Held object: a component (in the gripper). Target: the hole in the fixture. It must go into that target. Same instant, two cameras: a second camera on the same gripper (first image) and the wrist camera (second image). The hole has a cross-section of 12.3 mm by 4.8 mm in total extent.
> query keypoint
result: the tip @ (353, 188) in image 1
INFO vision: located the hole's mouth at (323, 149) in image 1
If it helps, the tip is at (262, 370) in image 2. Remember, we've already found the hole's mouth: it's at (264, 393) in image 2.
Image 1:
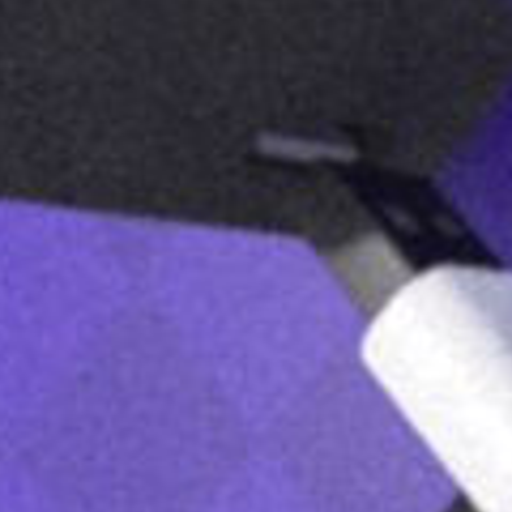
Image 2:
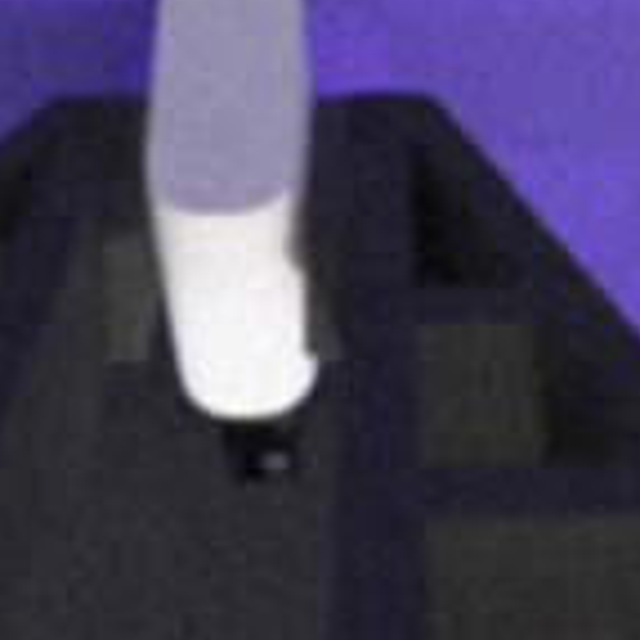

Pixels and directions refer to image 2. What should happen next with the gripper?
It's lined up and straight, so slide it straight in.
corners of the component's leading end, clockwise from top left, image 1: (316, 151), (427, 173), (388, 221), (273, 204)
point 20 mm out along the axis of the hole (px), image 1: (497, 362)
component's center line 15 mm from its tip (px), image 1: (486, 349)
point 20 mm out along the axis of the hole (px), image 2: (247, 258)
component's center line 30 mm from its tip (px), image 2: (234, 141)
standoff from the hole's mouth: 3.8 mm
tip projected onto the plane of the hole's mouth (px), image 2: (265, 393)
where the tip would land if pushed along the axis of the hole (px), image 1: (322, 150)
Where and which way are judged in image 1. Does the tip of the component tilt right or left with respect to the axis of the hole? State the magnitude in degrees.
0 deg
